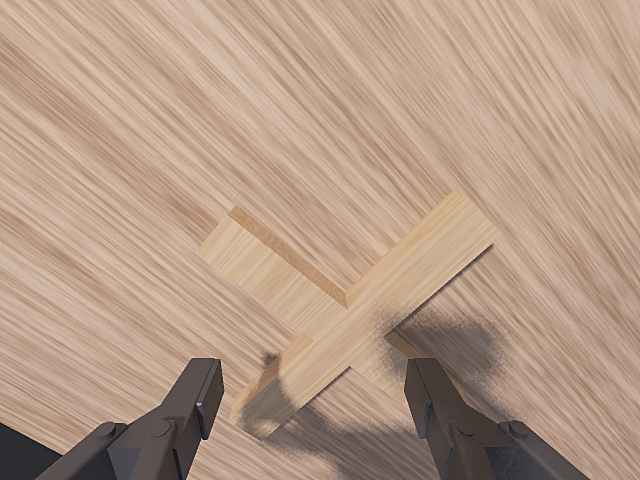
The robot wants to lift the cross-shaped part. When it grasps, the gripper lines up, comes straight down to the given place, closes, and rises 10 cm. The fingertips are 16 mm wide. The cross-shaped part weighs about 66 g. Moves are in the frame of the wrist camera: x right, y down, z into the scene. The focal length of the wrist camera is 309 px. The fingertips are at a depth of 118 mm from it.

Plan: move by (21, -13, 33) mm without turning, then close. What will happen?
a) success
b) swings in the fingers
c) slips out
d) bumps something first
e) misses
d

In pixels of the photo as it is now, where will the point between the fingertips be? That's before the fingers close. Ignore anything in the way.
(357, 318)

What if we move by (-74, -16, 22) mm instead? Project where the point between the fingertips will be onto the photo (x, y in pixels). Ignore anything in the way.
(152, 317)

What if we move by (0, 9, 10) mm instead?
(315, 387)
